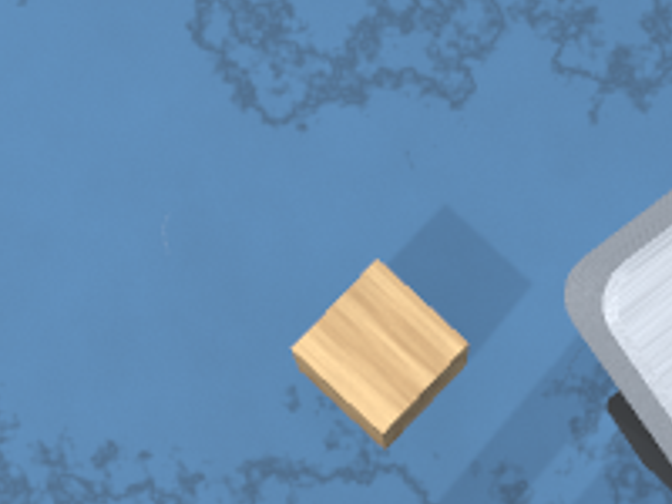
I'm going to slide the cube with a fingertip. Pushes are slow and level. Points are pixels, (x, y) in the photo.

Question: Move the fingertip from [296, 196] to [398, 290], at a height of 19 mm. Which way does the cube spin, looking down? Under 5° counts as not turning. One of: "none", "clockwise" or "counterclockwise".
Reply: clockwise
